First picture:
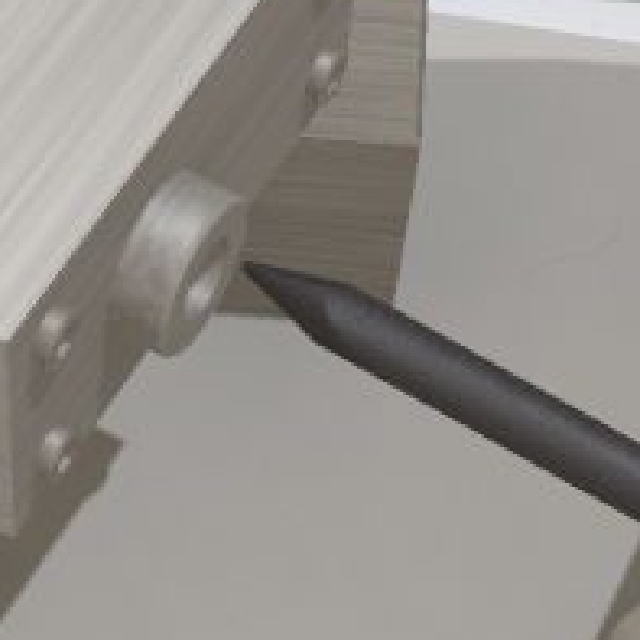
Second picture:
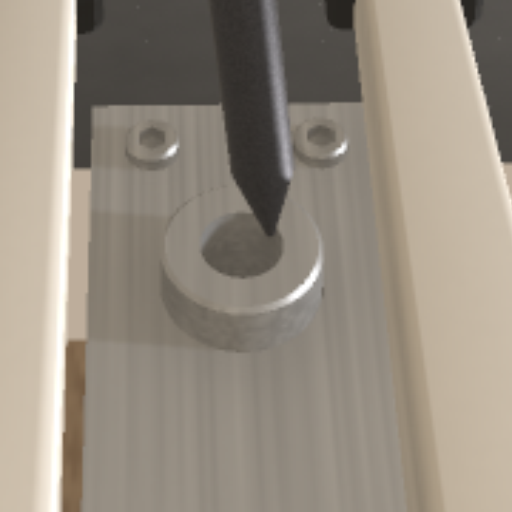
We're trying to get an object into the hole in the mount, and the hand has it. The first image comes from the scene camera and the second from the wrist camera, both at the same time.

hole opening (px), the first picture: (206, 279)
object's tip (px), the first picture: (244, 265)
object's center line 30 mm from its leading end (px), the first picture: (590, 455)
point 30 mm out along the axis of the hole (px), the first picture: (555, 448)
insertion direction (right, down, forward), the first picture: [-0.86, -0.46, 0.21]
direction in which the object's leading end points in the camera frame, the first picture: [-0.86, -0.50, 0.12]
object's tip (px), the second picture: (270, 233)
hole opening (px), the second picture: (241, 244)
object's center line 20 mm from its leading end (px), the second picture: (249, 55)
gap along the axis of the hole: 3 mm
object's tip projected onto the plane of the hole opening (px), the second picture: (269, 254)
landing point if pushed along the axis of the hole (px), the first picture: (215, 251)
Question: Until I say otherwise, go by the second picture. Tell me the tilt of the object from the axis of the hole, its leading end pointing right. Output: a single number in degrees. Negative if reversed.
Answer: 5.5
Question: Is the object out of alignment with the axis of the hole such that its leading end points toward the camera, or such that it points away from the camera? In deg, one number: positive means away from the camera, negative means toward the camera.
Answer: 0.4
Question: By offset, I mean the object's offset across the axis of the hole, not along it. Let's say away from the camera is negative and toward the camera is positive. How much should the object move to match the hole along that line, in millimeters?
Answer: -1 mm
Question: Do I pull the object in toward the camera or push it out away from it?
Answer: Push it out away from the camera, 1 mm.
